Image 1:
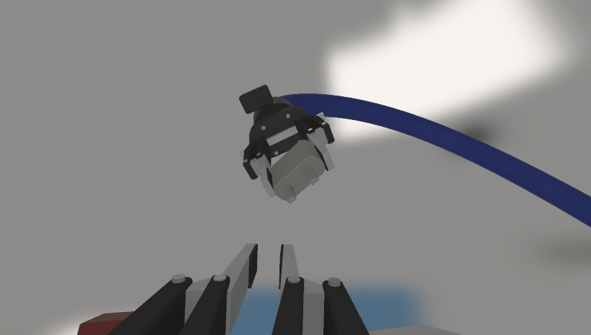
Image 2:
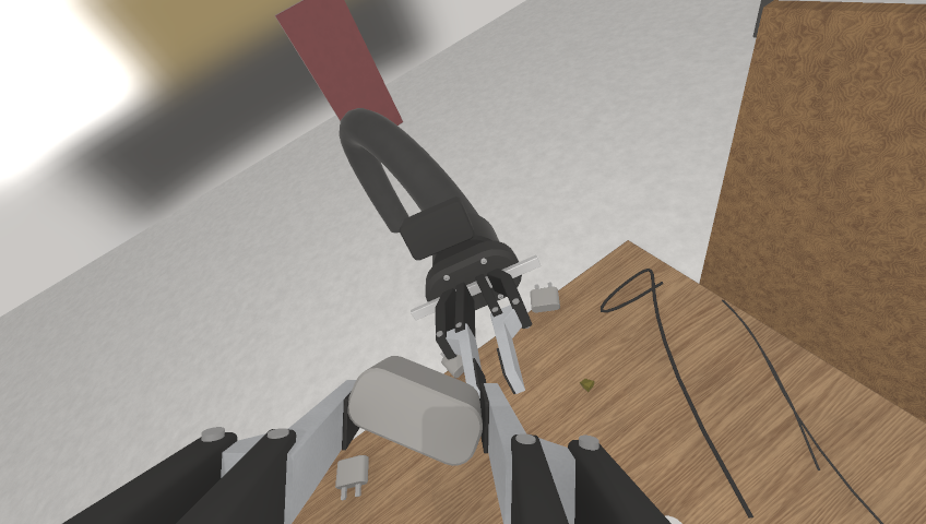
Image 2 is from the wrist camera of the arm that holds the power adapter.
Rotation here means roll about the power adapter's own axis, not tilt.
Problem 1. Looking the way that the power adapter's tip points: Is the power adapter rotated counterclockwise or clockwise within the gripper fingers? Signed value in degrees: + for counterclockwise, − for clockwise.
-20
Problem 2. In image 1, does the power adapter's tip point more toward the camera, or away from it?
toward
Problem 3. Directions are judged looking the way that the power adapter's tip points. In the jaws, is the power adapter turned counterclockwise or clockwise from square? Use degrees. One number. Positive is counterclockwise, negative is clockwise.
-20
